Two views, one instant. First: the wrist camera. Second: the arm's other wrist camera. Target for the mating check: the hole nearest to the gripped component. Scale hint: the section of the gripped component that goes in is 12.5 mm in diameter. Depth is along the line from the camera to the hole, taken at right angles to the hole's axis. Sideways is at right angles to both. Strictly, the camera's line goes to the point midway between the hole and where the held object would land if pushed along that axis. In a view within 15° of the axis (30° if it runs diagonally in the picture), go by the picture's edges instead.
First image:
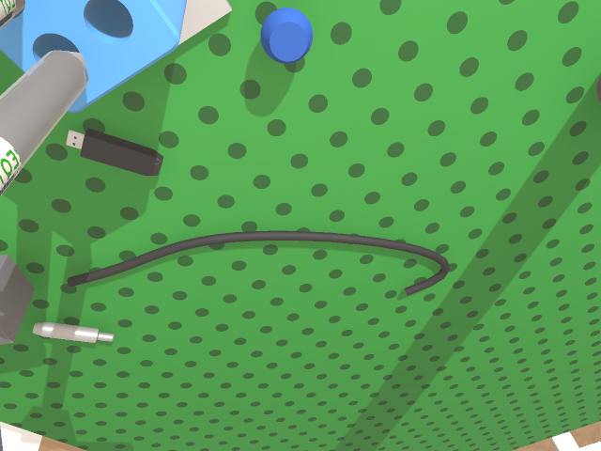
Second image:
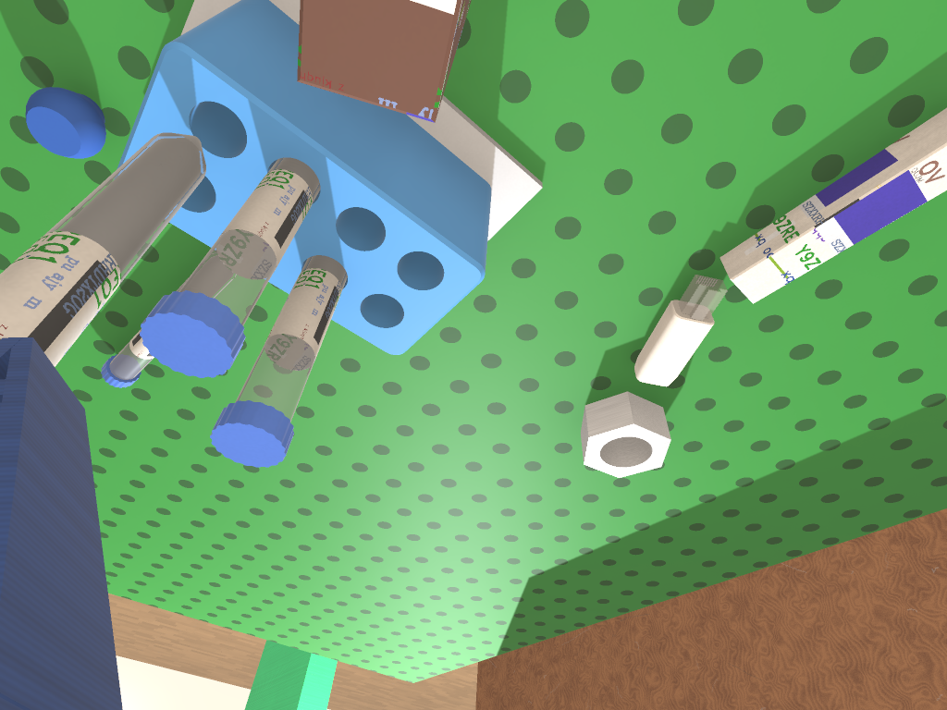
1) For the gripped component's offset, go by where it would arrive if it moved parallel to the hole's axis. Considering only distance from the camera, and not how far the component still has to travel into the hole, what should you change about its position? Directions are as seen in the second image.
Move it closer to the camera
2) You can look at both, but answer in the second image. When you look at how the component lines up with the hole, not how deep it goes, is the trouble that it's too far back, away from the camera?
Yes
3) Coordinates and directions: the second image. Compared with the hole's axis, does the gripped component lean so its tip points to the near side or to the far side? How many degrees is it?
Far side, 6°
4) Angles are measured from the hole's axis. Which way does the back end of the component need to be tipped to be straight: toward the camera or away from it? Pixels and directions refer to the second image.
The back end needs to be tipped away from the camera.
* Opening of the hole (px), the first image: (57, 56)
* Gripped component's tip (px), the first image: (79, 57)
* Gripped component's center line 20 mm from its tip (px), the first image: (53, 85)
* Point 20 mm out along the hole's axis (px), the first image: (37, 83)
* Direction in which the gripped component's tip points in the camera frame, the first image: [-0.04, -0.67, 0.74]
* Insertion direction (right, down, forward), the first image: [-0.15, -0.66, 0.73]
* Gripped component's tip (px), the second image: (194, 142)
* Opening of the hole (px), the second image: (218, 130)
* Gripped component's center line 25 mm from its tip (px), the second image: (152, 187)
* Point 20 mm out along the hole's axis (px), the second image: (180, 167)
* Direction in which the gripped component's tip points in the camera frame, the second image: [-0.04, -0.67, 0.74]
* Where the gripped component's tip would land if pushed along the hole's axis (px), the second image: (196, 139)
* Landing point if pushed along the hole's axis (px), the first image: (80, 55)
